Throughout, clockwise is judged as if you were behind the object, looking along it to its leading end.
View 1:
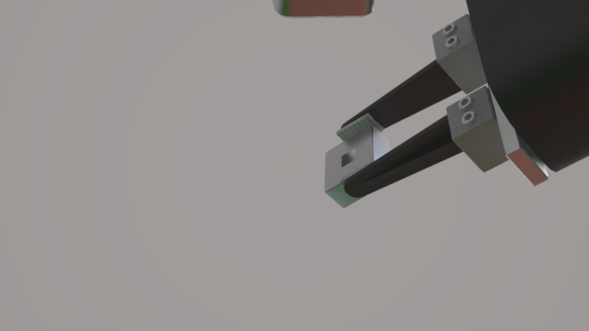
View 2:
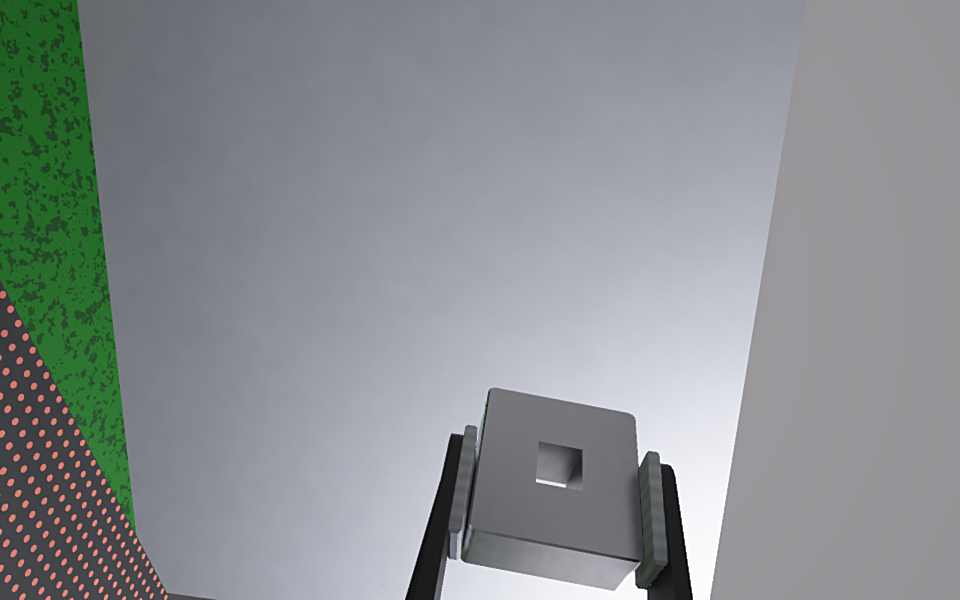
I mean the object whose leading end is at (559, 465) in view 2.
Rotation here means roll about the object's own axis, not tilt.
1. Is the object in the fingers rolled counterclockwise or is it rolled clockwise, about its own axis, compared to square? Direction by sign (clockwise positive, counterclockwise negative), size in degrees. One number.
0
